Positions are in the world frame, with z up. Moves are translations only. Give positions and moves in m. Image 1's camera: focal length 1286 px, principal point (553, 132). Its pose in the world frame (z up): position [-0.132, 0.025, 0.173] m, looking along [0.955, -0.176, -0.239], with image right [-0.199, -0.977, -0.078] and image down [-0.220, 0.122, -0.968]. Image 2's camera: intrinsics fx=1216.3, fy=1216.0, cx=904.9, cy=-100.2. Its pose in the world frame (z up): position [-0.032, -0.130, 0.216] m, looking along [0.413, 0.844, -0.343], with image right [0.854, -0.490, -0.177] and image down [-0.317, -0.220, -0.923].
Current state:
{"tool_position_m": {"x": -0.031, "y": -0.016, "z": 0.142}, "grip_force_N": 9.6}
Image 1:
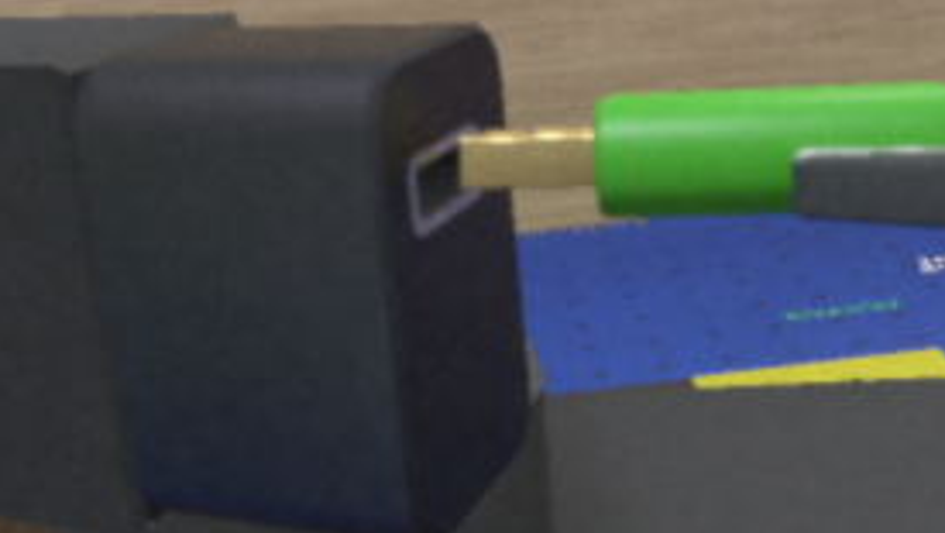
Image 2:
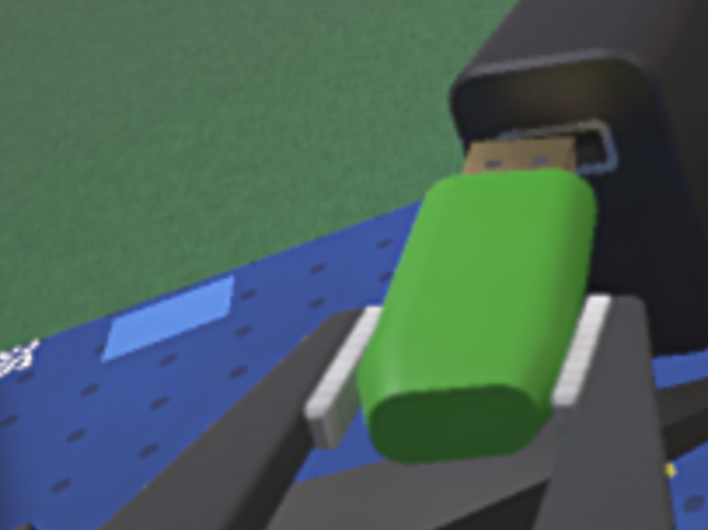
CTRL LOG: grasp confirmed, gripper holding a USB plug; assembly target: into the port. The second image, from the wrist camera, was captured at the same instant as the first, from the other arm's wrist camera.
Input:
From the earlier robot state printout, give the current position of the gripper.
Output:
{"x": -0.031, "y": -0.016, "z": 0.142}
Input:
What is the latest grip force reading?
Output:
9.6 N
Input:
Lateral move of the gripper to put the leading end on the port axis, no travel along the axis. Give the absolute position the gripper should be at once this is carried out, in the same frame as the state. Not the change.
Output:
{"x": -0.029, "y": -0.017, "z": 0.139}
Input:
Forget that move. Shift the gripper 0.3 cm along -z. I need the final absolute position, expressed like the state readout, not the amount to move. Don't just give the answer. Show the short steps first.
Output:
Now at {"x": -0.031, "y": -0.016, "z": 0.142}
Move by {"x": 0.000, "y": 0.000, "z": -0.003}
x: -0.031 + 0.000 = -0.031
y: -0.016 + 0.000 = -0.016
z: 0.142 - 0.003 = 0.139
Answer: {"x": -0.031, "y": -0.016, "z": 0.139}
